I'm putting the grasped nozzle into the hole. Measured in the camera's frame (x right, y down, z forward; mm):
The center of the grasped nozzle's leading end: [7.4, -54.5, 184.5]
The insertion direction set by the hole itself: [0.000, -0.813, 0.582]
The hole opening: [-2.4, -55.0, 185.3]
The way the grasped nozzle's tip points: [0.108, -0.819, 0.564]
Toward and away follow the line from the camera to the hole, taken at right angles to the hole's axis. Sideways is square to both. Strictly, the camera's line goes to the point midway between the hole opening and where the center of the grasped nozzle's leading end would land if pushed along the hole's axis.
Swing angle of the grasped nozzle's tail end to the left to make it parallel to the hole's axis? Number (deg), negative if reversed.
-6
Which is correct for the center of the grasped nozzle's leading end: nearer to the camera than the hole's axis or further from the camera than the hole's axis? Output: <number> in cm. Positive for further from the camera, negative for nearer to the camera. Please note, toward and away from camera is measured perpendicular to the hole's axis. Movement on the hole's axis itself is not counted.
-0.01
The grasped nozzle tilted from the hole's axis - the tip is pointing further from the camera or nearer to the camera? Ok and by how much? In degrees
1° nearer
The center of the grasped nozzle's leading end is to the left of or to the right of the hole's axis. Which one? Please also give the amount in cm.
0.97 cm right
